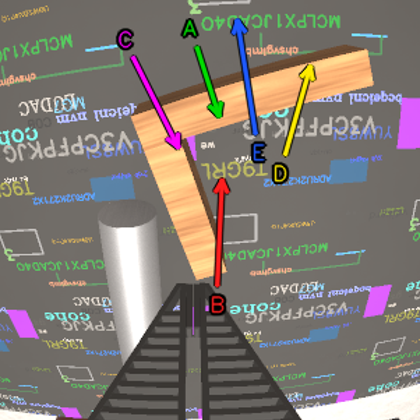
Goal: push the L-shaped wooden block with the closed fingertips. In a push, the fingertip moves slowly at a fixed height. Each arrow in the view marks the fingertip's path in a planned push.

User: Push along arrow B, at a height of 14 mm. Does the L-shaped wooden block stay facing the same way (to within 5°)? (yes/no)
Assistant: yes
